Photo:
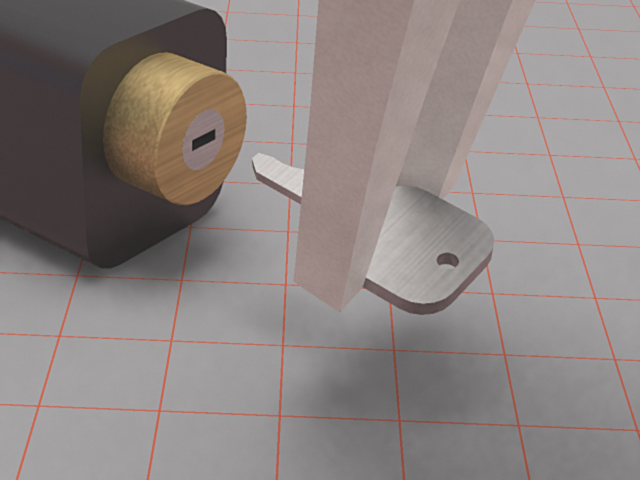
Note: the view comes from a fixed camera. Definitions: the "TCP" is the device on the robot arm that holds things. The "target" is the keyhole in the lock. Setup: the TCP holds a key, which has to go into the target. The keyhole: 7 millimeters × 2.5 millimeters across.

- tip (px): (255, 159)
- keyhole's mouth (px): (203, 139)
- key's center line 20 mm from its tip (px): (337, 205)
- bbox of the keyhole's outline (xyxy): [191, 128, 215, 151]
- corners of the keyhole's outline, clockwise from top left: (191, 140), (215, 128), (215, 139), (191, 151)
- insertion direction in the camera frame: [-0.80, -0.34, 0.49]
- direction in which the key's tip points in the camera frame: [-0.79, -0.45, 0.42]
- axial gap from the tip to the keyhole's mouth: 13.6 mm
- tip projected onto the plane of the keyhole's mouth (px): (202, 138)
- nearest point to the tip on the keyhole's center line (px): (256, 161)
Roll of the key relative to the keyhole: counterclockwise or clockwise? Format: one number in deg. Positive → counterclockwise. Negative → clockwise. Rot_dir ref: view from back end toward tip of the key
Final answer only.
+14
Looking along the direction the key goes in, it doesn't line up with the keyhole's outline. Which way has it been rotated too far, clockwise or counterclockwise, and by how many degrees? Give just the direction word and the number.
counterclockwise 14
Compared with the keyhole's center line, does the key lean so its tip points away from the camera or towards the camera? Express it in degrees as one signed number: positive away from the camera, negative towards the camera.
-4
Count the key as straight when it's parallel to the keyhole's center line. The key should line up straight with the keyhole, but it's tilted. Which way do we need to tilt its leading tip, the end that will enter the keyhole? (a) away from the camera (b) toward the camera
a
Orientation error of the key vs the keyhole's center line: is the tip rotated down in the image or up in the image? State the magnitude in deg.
6 degrees up
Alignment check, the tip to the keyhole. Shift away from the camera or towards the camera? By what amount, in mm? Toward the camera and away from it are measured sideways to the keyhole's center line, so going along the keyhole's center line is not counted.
0.5 mm away
